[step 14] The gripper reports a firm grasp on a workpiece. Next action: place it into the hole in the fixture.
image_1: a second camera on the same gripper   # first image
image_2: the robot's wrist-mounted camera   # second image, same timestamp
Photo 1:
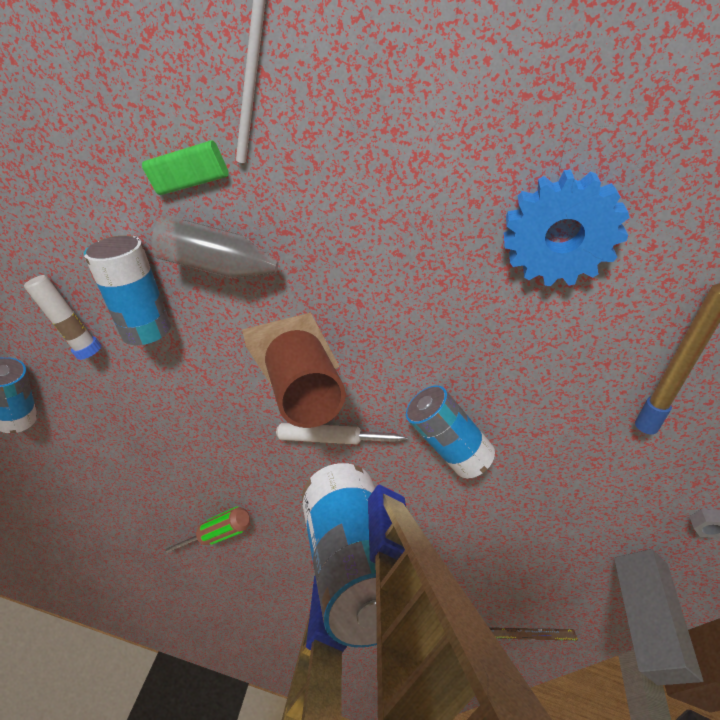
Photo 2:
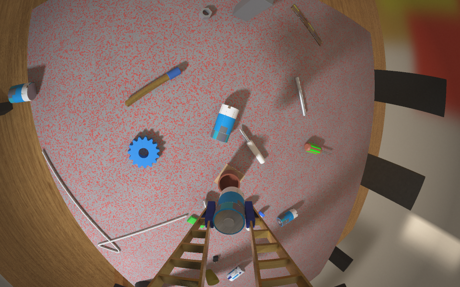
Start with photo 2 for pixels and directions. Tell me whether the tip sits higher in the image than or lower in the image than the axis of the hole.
Lower
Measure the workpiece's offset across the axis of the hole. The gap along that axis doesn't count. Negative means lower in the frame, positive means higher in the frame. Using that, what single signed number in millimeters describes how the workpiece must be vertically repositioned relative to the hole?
+1.6 mm
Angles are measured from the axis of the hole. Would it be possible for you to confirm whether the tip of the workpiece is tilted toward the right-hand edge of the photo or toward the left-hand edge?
It is tilted toward the right-hand edge.
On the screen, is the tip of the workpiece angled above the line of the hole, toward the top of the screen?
Yes
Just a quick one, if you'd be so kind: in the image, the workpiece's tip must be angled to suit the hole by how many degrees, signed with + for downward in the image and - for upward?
+7.1°
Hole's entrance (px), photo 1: [312, 399]
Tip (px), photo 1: [338, 493]
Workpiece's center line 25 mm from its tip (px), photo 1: [352, 544]
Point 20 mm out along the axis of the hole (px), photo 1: [322, 424]
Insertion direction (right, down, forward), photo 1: [-0.30, -0.45, 0.84]
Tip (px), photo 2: [232, 197]
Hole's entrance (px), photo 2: [228, 184]
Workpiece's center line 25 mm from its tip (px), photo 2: [230, 208]
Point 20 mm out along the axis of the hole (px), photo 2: [228, 187]
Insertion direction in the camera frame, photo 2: [0.01, 0.03, 1.00]
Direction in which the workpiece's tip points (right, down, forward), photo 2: [0.07, -0.10, 0.99]
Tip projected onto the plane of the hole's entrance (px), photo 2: [232, 185]
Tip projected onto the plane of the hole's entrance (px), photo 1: [304, 406]
